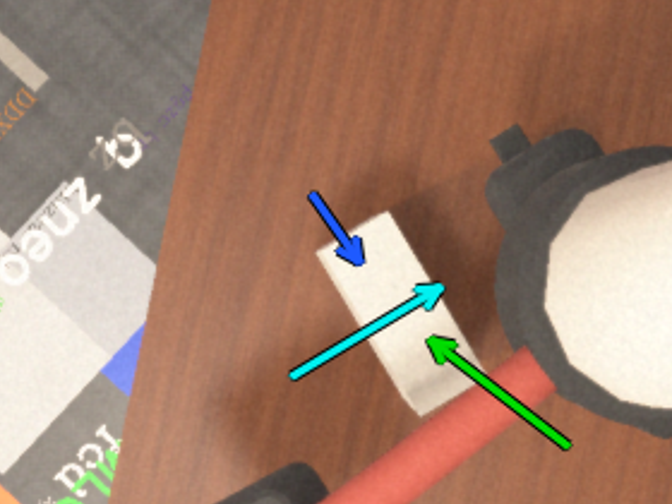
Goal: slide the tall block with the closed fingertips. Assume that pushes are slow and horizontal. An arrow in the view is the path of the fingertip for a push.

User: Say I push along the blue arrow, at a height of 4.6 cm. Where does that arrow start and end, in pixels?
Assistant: From (313, 195) to (358, 261)

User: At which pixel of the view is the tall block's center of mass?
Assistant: (396, 310)

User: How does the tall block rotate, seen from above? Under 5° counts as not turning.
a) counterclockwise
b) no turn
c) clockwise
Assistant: b
